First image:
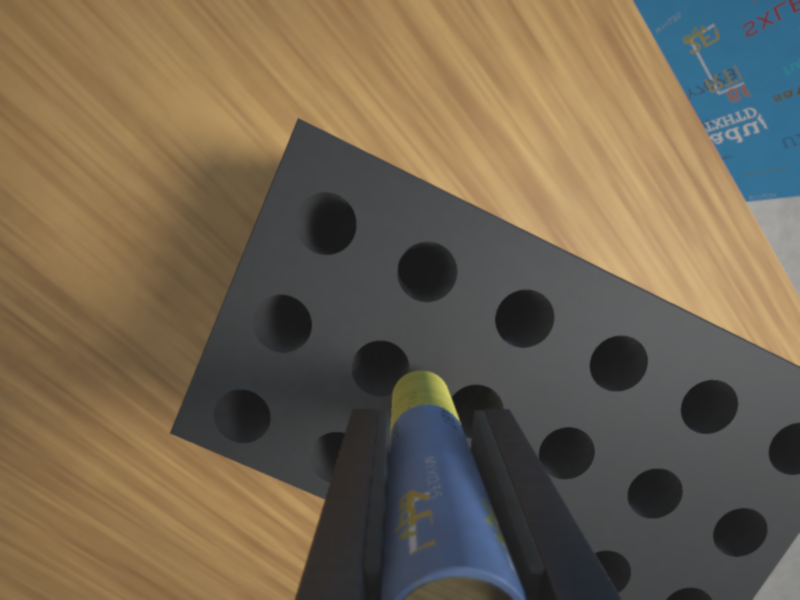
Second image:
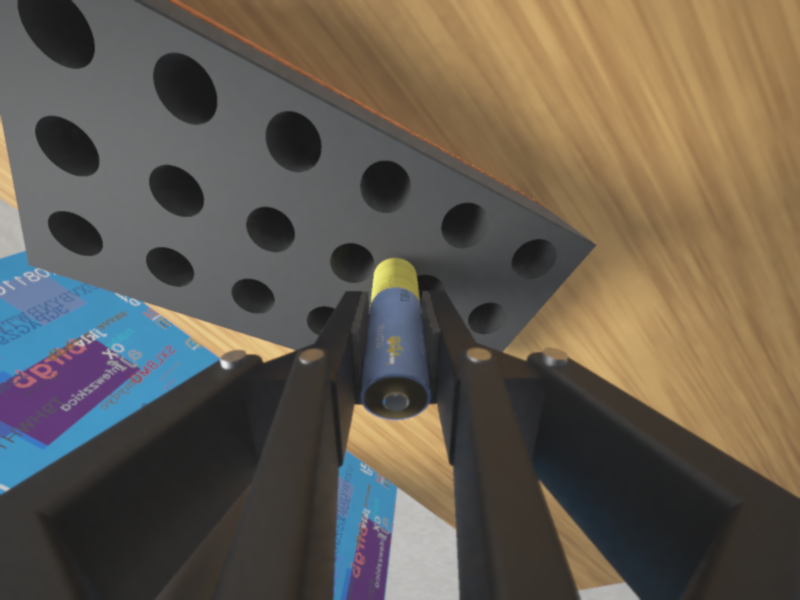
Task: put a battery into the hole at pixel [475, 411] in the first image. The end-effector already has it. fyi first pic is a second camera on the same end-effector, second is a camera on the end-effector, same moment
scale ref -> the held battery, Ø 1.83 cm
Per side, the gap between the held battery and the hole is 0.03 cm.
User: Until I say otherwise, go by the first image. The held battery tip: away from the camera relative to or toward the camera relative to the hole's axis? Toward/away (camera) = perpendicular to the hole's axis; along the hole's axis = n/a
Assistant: toward
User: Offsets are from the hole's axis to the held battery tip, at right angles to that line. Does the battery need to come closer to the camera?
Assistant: No.
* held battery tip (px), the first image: [420, 397]
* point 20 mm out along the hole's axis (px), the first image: [493, 448]
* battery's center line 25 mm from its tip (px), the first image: [427, 441]
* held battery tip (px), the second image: [395, 276]
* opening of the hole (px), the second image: [352, 263]
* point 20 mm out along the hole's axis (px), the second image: [346, 288]
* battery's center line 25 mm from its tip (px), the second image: [395, 310]
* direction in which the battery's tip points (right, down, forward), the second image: [-0.01, -0.55, 0.84]
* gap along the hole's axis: 1 mm
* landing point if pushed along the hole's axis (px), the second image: [395, 275]
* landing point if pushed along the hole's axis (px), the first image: [420, 395]
